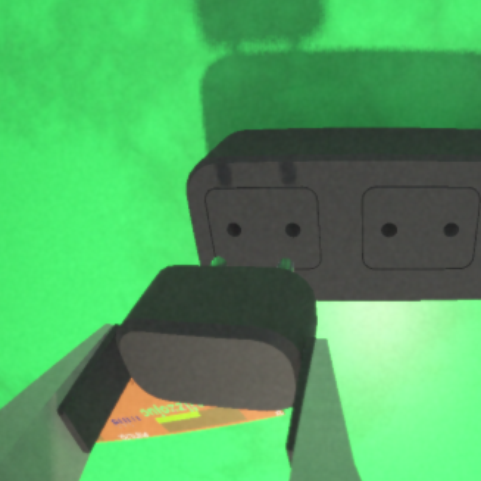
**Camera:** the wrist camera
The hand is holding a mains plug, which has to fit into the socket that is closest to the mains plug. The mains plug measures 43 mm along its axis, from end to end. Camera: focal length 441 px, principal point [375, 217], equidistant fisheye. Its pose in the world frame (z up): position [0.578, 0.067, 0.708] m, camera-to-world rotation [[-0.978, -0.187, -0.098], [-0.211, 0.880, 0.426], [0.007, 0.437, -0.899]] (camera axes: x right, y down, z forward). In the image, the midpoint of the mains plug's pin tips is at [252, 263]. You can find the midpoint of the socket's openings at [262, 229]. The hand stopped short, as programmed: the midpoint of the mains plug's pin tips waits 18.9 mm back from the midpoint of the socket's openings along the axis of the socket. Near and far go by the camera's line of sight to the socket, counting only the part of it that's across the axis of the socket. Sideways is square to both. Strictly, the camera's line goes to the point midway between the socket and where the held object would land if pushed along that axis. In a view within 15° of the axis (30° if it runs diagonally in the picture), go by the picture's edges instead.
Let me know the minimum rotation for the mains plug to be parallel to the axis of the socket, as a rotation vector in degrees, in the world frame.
[-1, -1, 0]
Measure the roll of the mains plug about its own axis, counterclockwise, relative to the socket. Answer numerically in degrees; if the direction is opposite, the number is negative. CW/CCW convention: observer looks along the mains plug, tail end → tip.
0
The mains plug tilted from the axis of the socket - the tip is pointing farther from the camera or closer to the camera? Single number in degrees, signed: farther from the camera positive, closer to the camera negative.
+1
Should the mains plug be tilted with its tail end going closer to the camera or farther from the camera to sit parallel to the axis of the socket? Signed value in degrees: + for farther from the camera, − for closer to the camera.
+1
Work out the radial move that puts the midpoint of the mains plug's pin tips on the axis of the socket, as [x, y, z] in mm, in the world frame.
[1.4, -0.2, 0.0]
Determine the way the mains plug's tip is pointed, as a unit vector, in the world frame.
[-0.01, 0.02, -1.00]
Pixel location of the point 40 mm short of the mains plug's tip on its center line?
[208, 364]
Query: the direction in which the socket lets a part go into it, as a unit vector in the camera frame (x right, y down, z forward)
[-0.01, -0.44, 0.90]
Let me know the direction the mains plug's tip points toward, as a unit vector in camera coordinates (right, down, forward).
[0.00, -0.42, 0.91]
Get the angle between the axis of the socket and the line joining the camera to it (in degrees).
31 degrees
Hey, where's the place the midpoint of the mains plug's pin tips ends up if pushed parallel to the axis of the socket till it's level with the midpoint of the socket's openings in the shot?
[267, 231]
